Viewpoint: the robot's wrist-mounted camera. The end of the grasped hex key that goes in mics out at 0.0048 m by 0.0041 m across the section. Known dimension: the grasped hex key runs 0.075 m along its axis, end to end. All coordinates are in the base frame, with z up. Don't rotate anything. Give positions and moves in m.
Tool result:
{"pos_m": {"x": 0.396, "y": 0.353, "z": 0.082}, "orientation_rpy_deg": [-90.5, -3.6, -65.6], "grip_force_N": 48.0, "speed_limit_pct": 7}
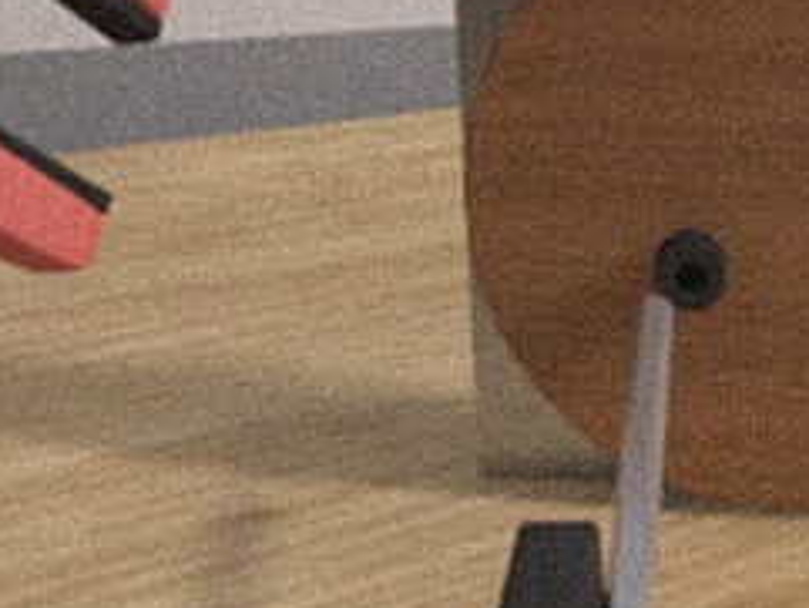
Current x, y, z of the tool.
{"x": 0.396, "y": 0.353, "z": 0.082}
